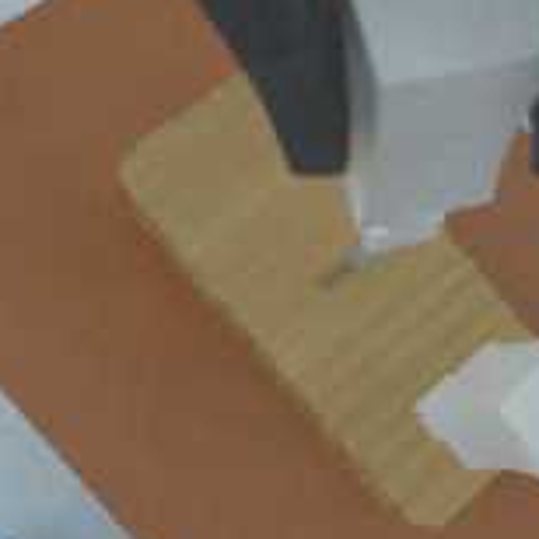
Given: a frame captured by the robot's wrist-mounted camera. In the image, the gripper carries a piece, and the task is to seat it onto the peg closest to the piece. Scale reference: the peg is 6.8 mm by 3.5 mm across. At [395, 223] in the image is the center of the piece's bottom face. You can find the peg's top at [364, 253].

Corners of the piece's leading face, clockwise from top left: [354, 207], [422, 192], [436, 238], [367, 255]
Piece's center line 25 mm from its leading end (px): [411, 161]
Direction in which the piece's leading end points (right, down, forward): [-0.13, 0.32, 0.94]
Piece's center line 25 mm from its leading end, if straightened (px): [442, 185]
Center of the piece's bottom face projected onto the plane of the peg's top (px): [368, 244]
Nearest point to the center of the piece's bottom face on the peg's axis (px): [390, 233]

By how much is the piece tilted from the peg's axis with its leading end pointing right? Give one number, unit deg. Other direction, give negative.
10

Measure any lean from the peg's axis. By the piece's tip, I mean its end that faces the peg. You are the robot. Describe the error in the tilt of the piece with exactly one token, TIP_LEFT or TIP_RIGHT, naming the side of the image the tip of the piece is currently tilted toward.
TIP_RIGHT

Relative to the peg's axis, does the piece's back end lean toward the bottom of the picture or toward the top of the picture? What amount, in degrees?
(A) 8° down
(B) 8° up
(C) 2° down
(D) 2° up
B

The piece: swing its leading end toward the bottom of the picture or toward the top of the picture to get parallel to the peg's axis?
Up

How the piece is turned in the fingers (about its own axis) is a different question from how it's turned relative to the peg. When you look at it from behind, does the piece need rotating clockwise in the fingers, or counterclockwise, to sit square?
clockwise

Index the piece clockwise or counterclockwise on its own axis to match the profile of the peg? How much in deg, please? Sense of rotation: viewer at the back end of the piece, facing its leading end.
Counterclockwise, 27°

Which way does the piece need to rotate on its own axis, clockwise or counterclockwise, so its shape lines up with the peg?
Counterclockwise

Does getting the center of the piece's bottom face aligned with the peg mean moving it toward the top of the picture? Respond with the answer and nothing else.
No

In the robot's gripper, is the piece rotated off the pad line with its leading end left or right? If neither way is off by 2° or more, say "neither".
Left
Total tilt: 13°
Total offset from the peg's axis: 2.1 mm
